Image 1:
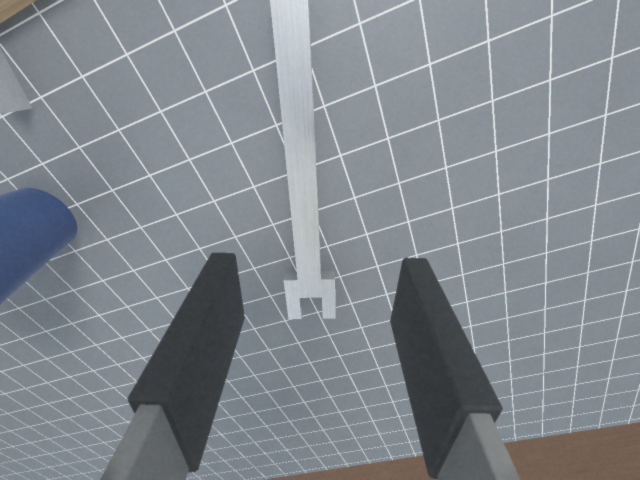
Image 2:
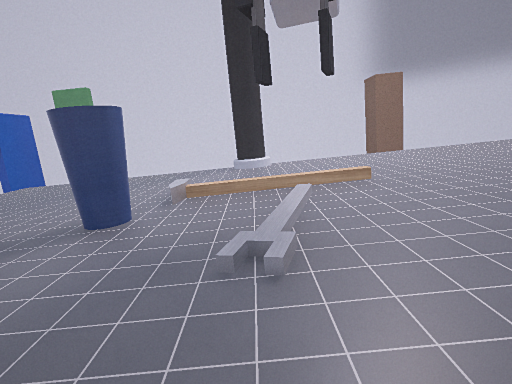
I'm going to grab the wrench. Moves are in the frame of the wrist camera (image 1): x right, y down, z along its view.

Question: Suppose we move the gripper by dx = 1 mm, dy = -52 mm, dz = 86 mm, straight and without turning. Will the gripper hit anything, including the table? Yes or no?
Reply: No

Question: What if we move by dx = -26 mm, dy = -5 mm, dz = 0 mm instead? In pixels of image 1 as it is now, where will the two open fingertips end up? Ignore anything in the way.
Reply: (157, 272) and (312, 276)

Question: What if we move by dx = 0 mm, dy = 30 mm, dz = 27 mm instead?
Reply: (258, 352) and (378, 355)

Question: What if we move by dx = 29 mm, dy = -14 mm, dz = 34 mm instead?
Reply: (331, 241) and (444, 244)

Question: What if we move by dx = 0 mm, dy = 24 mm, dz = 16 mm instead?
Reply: (252, 346) and (384, 350)

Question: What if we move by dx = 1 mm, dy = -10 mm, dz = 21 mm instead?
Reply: (258, 251) and (384, 255)

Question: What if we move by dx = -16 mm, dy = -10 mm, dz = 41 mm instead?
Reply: (229, 251) and (336, 254)

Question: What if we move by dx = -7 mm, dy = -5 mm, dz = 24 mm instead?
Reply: (239, 266) and (362, 269)

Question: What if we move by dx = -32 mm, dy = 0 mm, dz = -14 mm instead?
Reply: (103, 296) and (286, 301)
